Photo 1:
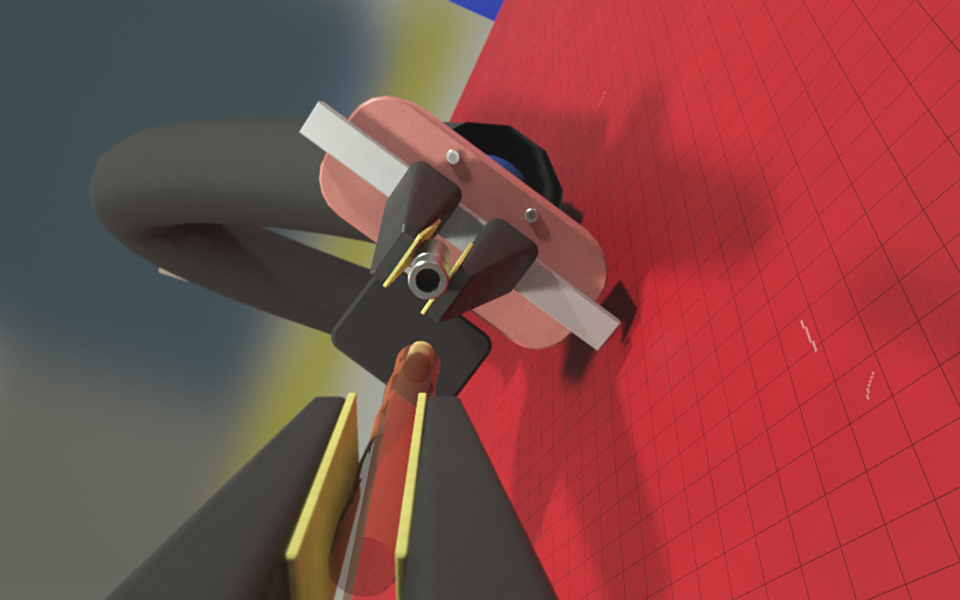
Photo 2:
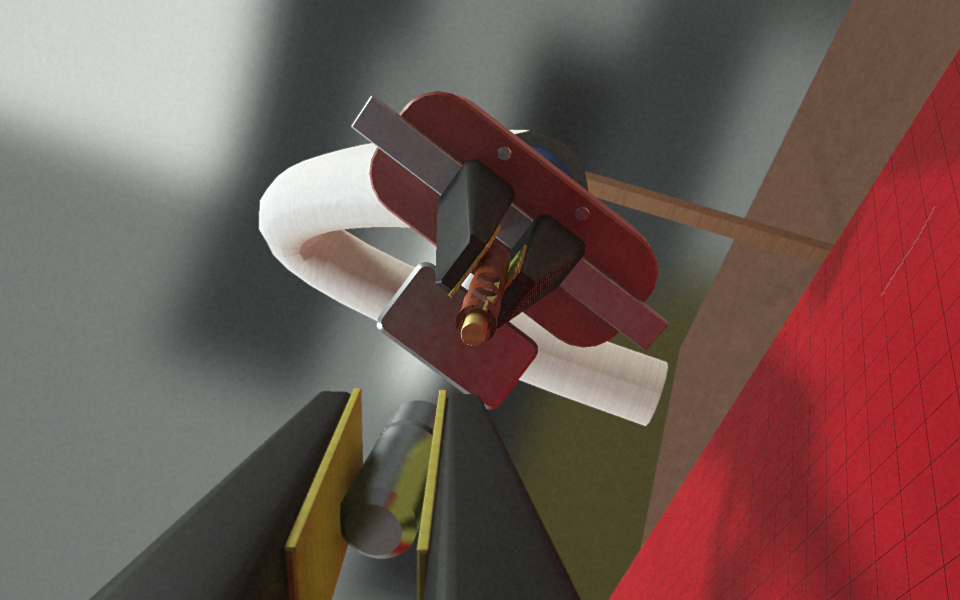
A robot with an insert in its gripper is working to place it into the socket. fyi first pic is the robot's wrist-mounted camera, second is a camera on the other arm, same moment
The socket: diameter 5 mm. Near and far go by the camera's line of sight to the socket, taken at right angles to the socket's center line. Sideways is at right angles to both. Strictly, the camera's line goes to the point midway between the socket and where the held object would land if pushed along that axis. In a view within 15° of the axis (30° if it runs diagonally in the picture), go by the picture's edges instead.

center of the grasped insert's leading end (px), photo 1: (421, 352)
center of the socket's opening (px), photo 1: (428, 280)
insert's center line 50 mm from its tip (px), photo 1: (375, 519)
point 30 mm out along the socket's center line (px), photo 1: (420, 326)
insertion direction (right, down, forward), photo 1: [-0.03, -0.29, 0.96]
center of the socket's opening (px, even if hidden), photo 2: (421, 428)
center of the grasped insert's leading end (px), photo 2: (473, 334)
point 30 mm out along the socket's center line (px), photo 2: (456, 354)
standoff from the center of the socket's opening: 29.4 mm
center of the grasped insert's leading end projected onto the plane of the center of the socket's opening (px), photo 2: (442, 403)
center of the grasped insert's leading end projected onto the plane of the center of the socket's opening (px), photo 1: (428, 303)

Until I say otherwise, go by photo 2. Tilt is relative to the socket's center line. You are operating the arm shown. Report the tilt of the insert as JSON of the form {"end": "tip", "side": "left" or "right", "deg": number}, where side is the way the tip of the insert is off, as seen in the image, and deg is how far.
{"end": "tip", "side": "right", "deg": 2.5}

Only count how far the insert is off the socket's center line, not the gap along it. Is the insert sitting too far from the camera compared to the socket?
No

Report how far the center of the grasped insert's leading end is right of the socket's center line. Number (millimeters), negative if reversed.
1.3

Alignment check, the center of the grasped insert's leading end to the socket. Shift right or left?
left

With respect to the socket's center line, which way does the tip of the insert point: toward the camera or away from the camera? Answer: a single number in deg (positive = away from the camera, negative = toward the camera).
0.5

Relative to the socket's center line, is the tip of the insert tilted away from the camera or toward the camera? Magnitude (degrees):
away, 0.5°
